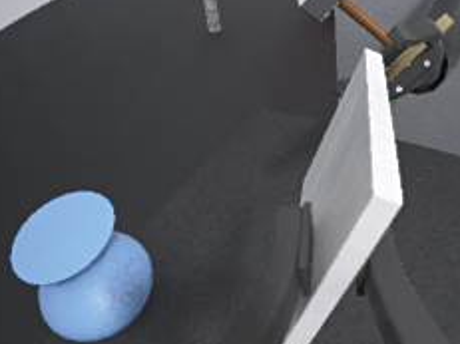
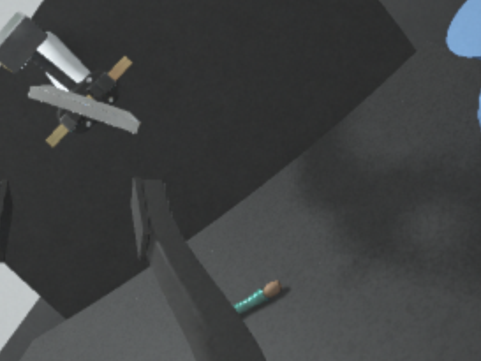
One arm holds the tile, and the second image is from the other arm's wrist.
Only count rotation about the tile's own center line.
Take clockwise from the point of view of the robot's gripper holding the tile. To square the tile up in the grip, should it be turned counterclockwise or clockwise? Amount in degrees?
24° counterclockwise
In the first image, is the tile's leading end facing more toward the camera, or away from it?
away
